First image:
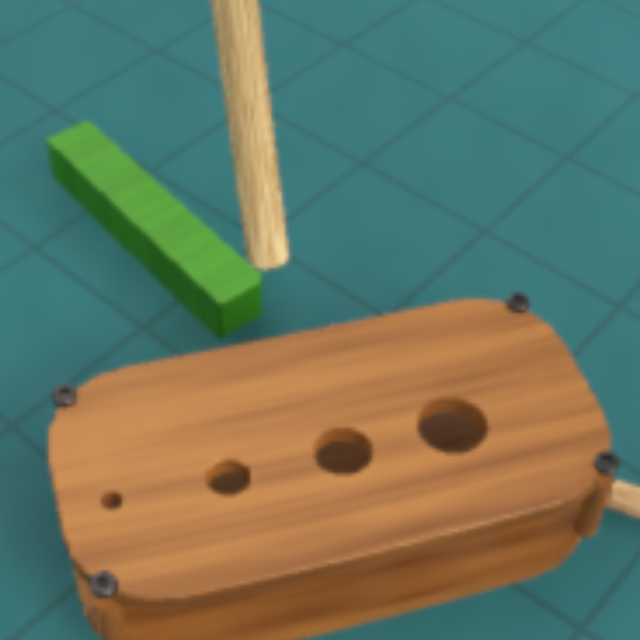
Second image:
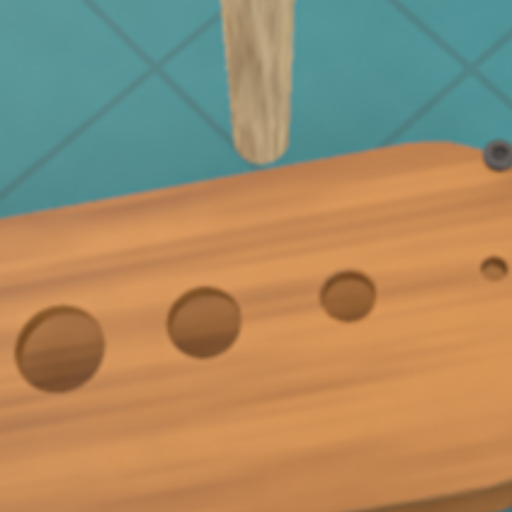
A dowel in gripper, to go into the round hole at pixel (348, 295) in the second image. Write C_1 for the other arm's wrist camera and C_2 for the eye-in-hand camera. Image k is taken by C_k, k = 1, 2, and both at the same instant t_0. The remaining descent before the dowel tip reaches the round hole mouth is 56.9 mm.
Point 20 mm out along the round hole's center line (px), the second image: (344, 250)
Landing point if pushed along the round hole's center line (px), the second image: (295, 295)
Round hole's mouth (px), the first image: (228, 476)
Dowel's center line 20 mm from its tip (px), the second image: (259, 80)
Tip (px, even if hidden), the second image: (261, 139)
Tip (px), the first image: (268, 260)
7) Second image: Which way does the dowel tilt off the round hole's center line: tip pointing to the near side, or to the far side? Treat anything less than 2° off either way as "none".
Far side
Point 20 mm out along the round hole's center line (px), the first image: (224, 410)
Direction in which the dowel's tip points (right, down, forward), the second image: [0.00, 0.24, 0.97]
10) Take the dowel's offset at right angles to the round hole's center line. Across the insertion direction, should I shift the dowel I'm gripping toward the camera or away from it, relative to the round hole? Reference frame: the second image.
I should shift it toward the camera.
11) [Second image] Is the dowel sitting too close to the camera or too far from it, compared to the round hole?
Too far
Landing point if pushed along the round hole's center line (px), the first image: (271, 473)
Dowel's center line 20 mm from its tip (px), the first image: (254, 152)
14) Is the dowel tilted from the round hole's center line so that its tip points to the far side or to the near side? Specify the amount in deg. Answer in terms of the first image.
7.6° to the near side
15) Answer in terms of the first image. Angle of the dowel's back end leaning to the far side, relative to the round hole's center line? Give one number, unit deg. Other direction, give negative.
7.6
